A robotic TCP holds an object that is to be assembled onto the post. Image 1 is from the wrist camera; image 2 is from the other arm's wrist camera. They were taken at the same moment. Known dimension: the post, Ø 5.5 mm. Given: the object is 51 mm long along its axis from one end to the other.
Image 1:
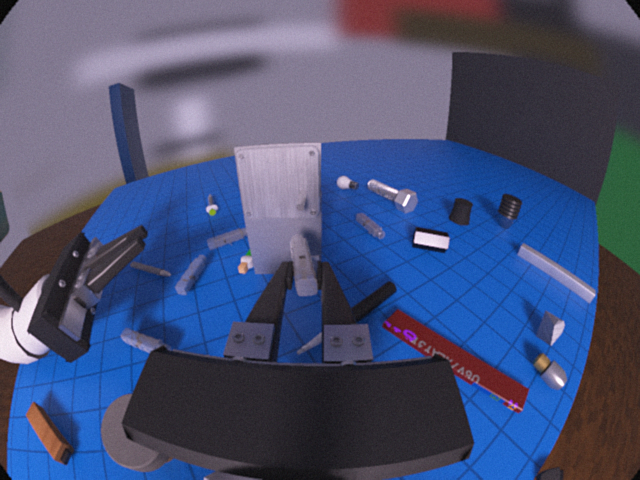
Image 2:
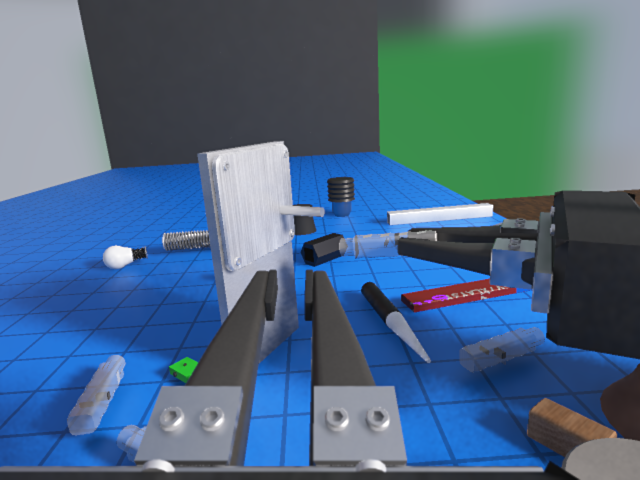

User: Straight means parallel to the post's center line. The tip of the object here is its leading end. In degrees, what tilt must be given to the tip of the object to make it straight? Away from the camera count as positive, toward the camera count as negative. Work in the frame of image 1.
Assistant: -7°

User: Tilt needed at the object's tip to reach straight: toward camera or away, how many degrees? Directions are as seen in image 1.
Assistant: Toward, 7°

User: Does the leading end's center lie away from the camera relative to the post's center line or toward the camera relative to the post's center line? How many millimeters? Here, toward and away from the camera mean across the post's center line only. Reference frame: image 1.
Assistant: 19.2 mm away

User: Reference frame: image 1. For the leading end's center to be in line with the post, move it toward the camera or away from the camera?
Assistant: toward
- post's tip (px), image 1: [300, 207]
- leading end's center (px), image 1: [297, 240]
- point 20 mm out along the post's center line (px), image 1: [297, 221]
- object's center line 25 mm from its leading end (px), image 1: [301, 259]
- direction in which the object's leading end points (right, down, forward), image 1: [-0.18, -0.46, 0.87]
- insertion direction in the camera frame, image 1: [0.00, -0.55, 0.83]
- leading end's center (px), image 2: [341, 247]
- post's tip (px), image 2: [322, 212]
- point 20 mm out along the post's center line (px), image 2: [355, 214]
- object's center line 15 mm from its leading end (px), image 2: [367, 246]
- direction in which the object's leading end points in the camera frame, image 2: [-0.94, 0.06, 0.33]
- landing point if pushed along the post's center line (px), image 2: [322, 245]
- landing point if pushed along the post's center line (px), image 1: [299, 231]

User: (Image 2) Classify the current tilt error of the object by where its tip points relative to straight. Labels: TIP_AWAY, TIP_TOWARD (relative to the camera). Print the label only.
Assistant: TIP_TOWARD

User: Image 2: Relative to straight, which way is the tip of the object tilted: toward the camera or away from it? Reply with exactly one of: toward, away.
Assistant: toward
